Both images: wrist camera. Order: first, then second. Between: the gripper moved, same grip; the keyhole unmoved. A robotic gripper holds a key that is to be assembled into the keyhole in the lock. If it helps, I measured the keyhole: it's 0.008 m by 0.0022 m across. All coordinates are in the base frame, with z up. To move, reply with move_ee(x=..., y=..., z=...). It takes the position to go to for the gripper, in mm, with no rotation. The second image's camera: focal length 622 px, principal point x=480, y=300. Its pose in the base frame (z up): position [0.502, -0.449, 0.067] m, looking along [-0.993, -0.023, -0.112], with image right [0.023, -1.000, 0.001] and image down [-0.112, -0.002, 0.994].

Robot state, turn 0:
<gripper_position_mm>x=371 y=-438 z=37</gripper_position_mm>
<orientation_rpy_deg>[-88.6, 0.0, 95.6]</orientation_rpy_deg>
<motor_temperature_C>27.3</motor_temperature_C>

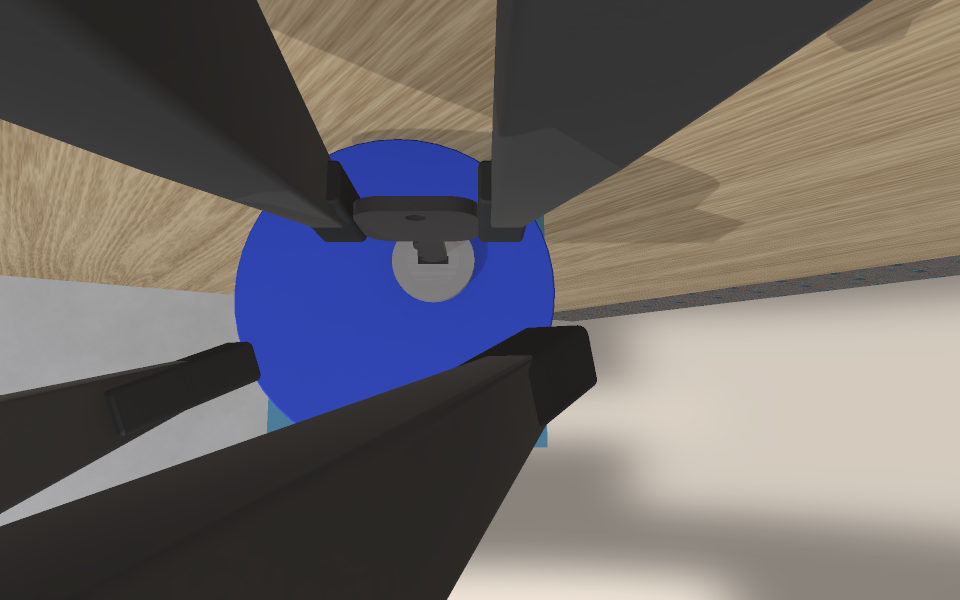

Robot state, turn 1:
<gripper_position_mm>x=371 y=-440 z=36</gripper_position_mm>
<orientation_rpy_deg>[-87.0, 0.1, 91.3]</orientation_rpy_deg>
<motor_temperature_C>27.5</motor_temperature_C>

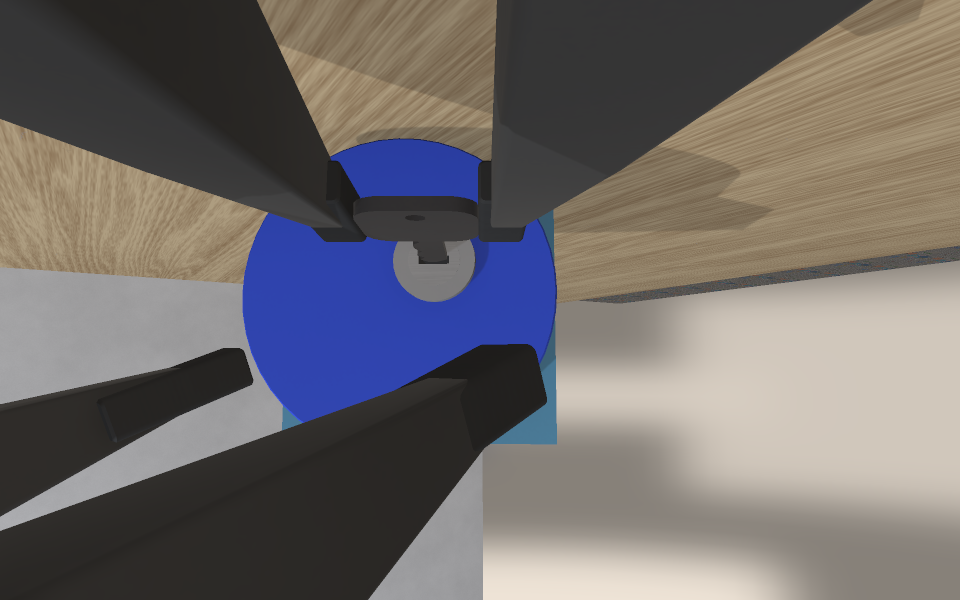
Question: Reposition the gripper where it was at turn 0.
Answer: move_ee(x=371, y=-438, z=37)
